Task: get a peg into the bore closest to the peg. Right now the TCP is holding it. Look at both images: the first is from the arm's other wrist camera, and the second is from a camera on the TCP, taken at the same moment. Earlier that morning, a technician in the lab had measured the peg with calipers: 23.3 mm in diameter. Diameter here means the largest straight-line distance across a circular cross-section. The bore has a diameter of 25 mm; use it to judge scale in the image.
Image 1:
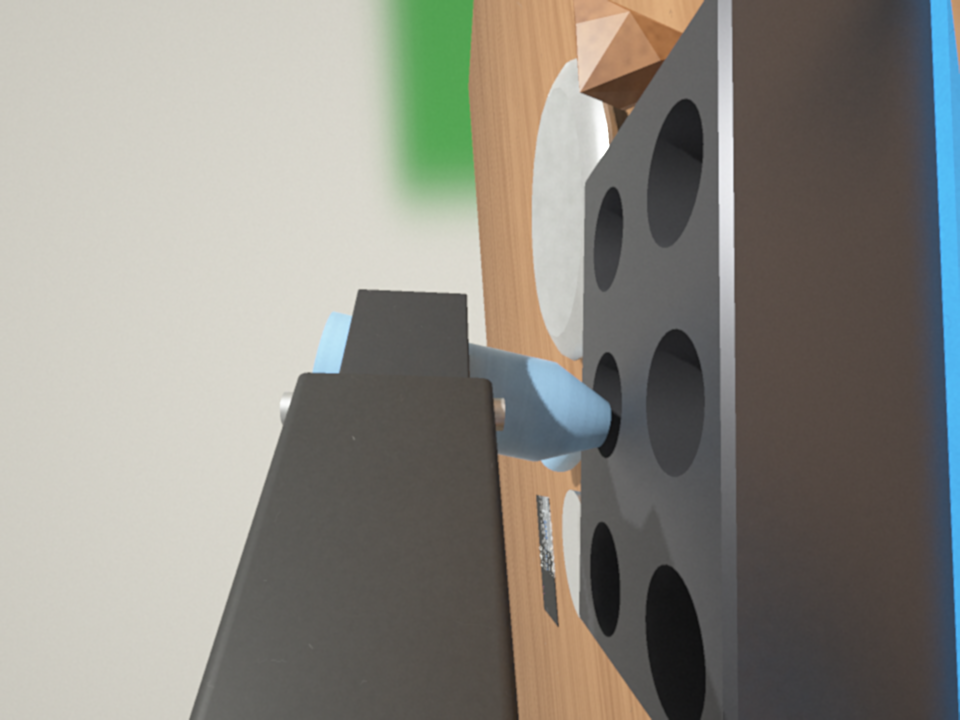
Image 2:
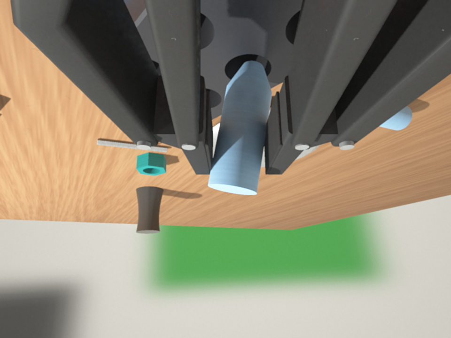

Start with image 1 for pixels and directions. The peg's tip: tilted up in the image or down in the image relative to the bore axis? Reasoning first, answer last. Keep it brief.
Tip at [601, 424]
50 mm back along its center line: [389, 377]
If it were straight, that would be at [385, 418]
The difference has a component of 40.1 px up in the image
At about 4.46 px/mm, that's 40.1 / 4.46 = 9.0 mm
Its rear end leans asin(9.0 / 50) = 10° that way, so its tip points down in the image
So: down
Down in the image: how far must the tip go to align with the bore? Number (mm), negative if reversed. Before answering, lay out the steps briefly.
Tip at [601, 424], bore at [605, 404]
Gap along the axis ≈ 1.2 mm
Pushed straight in, it lands at [606, 424]
Its miss has a component of 19.4 px down in the image
Scale that way ≈ 4.29 px/mm
Offset = 19.4 / 4.29 = 4.5 mm
So: -4.5
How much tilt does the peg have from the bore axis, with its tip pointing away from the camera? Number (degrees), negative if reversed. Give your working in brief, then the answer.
If it were straight, the peg would be seen about 74° from end-on
It's seen about 70° from end-on
Its rear end leans 74 - 70 = 4° towards the camera, so its tip points away from the camera
So: +4
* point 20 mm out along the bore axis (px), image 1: [521, 402]
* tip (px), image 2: [253, 67]
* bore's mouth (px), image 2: [247, 70]
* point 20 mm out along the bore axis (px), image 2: [248, 103]
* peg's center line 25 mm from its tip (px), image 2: [245, 111]
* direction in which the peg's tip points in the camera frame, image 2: [0.17, -0.96, 0.21]
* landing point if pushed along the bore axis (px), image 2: [253, 65]
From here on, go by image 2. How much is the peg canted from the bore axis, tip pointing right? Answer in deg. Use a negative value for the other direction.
+10
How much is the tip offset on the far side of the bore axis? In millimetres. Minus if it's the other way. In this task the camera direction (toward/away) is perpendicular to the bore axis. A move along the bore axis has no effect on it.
-3.6
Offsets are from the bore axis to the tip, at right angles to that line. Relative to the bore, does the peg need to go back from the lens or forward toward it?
Back from the lens, 3.6 mm.
